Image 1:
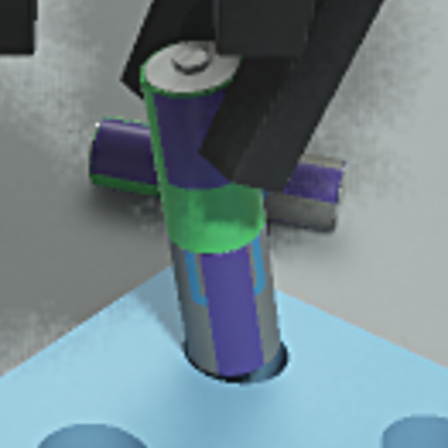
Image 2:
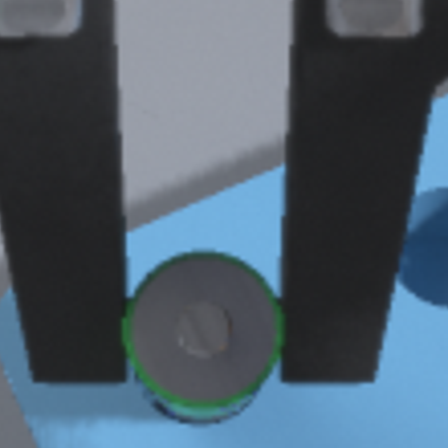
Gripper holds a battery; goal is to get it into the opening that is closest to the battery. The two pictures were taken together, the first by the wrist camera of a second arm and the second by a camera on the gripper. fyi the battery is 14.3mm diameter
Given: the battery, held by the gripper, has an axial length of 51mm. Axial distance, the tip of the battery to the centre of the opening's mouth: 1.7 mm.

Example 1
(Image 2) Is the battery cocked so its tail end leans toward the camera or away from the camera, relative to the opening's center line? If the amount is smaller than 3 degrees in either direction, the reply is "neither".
toward

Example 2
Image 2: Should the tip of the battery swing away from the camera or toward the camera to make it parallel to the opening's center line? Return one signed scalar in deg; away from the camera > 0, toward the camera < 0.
-14

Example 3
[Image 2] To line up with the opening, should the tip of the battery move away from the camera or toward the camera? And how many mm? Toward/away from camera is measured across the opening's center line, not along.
away, 0.7 mm
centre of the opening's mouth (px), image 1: [236, 351]
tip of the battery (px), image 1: [233, 344]
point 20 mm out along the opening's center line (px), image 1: [249, 238]
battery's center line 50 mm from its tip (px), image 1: [192, 65]
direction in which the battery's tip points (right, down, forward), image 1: [0.15, 0.85, 0.50]
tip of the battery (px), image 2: [202, 361]
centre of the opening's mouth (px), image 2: [199, 360]
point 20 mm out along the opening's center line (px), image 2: [199, 305]
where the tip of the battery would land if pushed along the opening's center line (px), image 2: [202, 366]
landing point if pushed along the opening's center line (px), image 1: [232, 353]
